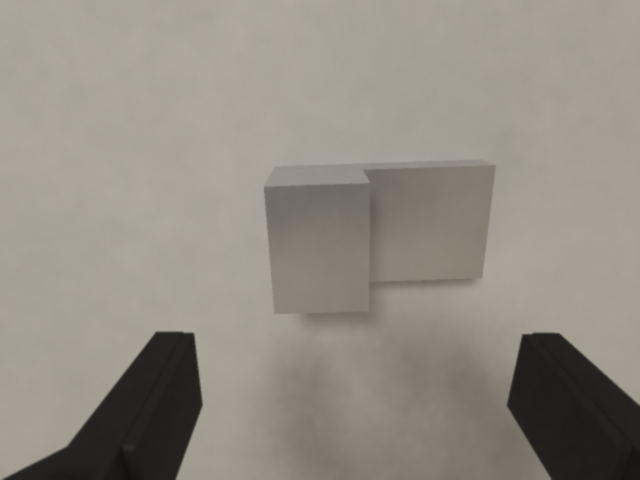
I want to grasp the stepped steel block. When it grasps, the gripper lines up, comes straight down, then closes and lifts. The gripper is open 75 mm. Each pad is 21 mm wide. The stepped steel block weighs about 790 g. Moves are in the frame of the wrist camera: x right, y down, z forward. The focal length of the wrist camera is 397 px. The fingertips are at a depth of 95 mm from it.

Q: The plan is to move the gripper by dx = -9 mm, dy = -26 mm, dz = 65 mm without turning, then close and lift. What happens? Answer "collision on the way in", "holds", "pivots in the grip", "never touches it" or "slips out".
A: holds
